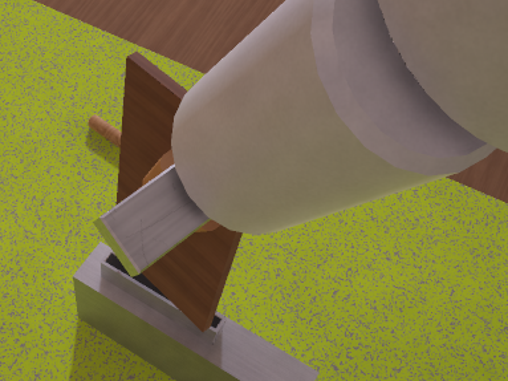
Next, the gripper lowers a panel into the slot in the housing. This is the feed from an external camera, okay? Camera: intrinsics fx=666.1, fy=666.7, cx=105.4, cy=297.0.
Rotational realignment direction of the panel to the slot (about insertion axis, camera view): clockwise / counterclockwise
counterclockwise
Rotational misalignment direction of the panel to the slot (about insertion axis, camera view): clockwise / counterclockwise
clockwise
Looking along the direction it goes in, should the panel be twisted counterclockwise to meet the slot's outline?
Yes.
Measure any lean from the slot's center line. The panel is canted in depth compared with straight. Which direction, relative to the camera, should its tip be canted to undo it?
Away from the camera
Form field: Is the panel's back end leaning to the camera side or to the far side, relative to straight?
The back end leans 6° to the far side.
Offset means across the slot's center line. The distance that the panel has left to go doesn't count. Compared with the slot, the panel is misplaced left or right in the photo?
Left
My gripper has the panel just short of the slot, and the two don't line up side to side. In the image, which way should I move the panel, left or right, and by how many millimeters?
Right, 1.0 mm
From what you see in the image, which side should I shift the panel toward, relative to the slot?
The right
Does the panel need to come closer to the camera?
No.
